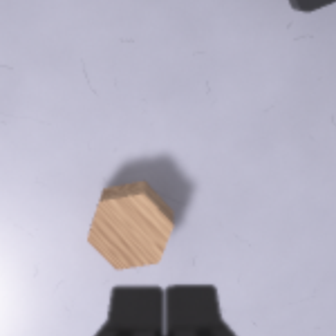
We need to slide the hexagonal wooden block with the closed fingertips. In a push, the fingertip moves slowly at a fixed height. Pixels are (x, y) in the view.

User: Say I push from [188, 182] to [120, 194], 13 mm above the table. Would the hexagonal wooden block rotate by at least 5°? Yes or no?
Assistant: Yes
